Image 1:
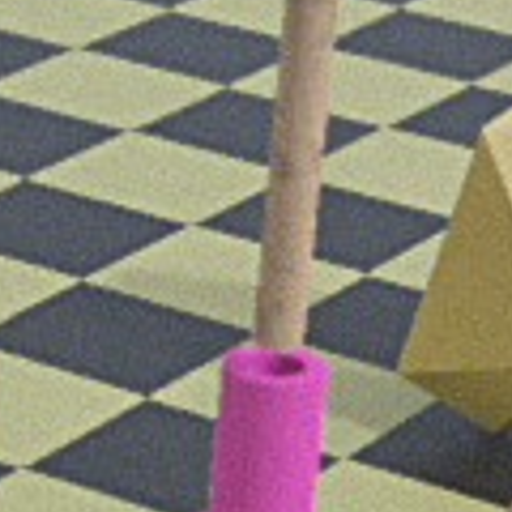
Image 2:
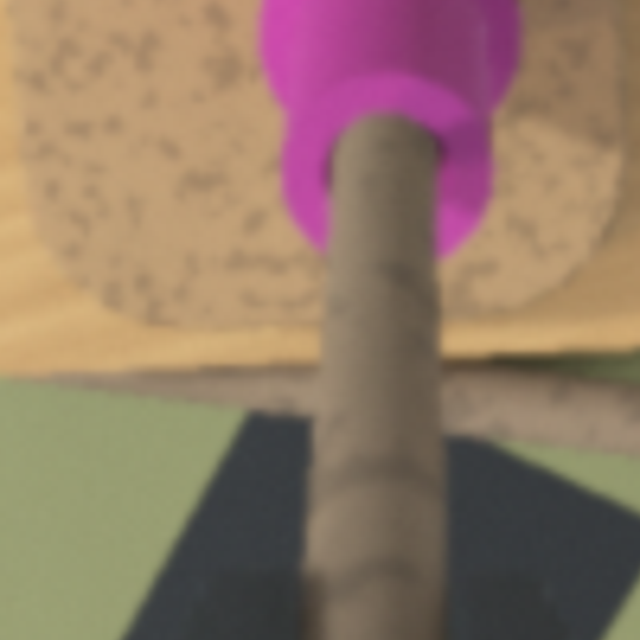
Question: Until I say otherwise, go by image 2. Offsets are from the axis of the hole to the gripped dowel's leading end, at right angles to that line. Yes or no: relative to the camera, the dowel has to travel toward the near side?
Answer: No

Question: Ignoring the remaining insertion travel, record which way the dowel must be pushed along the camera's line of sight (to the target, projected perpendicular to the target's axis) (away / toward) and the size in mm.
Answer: Away, 2.1 mm
